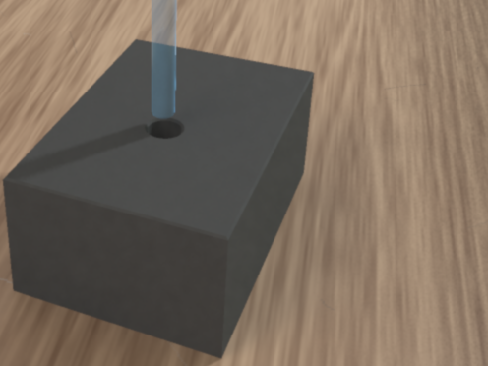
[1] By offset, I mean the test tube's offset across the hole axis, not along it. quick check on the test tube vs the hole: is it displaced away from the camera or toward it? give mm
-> away from the camera, 2.2 mm
